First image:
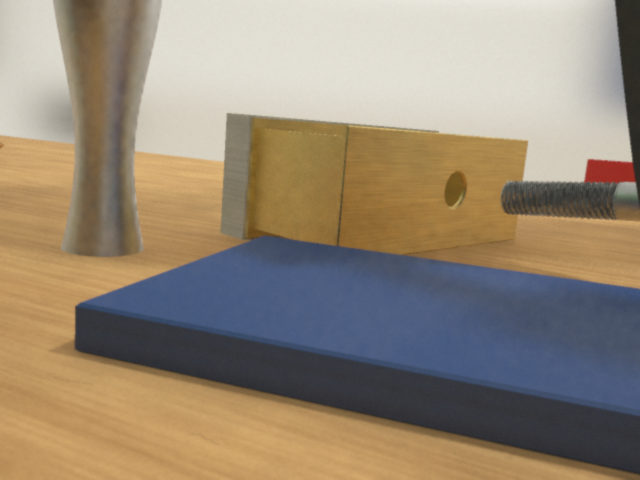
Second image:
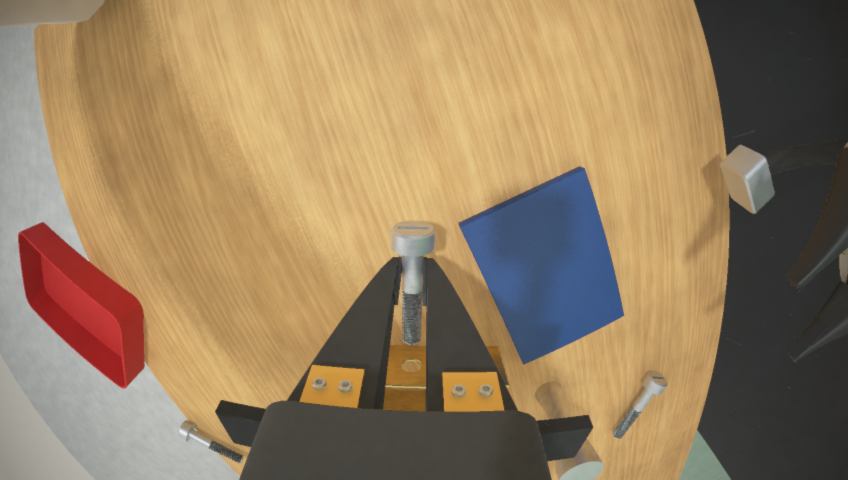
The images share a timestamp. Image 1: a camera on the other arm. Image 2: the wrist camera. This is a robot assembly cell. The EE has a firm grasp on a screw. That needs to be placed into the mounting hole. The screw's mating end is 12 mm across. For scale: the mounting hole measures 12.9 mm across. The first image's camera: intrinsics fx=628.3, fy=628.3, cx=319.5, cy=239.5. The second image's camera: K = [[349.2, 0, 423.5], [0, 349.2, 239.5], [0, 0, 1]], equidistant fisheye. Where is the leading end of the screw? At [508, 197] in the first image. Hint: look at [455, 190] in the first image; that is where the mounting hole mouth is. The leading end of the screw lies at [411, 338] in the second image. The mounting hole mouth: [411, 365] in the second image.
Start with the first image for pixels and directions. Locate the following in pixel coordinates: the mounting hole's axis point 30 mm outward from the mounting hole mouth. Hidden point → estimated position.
[531, 201]
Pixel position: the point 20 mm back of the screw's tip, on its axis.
[564, 199]
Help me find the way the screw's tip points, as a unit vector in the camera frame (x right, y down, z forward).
[-0.70, -0.08, 0.71]
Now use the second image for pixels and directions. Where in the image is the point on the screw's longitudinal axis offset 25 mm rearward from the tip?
[411, 306]
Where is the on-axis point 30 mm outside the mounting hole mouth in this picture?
[411, 327]
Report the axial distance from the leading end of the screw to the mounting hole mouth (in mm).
21.5
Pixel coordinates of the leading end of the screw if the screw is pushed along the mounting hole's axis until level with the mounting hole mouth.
[411, 365]
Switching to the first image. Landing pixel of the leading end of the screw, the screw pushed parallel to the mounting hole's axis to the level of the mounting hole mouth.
[456, 189]
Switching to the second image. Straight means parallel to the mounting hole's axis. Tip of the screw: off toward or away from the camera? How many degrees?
Away, 6°
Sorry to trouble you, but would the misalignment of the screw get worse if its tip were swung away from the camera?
Yes
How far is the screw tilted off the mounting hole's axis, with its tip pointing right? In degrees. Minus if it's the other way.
0
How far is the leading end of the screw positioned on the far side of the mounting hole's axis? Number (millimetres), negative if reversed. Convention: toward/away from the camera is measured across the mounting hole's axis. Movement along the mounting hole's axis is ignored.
-0.2
